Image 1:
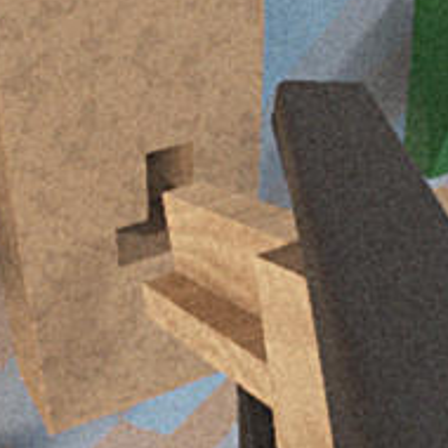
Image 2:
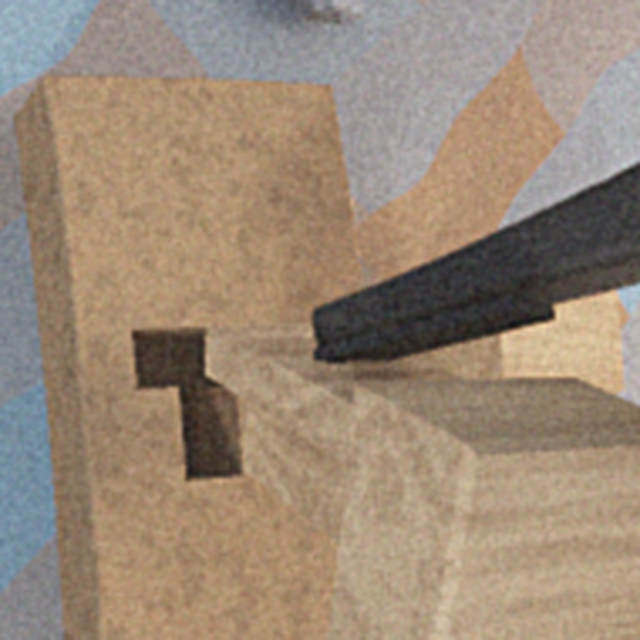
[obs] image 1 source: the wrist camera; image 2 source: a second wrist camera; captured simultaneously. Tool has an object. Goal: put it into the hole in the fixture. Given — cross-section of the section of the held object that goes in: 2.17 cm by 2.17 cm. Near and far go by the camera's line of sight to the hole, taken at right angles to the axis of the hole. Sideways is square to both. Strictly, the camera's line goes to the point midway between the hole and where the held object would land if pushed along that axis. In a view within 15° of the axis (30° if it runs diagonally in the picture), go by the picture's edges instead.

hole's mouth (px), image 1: [170, 201]
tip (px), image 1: [191, 244]
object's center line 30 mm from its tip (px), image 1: [286, 290]
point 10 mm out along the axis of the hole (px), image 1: [195, 225]
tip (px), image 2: [270, 396]
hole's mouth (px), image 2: [209, 402]
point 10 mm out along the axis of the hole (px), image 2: [234, 399]
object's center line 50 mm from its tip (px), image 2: [463, 519]
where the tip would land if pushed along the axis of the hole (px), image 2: [229, 402]
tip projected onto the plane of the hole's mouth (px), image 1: [154, 205]
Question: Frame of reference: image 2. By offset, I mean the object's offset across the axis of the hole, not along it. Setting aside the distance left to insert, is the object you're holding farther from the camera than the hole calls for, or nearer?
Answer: Farther
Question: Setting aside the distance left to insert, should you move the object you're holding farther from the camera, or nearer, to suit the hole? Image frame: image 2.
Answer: Nearer
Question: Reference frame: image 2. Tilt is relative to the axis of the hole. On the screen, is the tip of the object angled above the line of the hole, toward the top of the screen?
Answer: Yes
